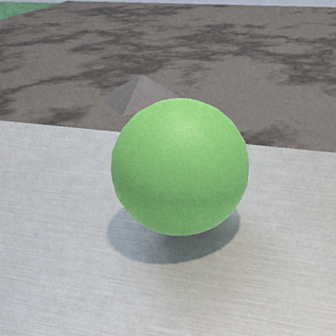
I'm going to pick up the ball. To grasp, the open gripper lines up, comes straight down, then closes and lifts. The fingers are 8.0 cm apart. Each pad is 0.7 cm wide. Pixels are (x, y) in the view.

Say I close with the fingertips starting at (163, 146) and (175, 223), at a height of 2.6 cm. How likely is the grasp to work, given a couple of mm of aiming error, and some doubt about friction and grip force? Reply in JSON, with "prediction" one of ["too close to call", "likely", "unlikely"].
{"prediction": "likely"}
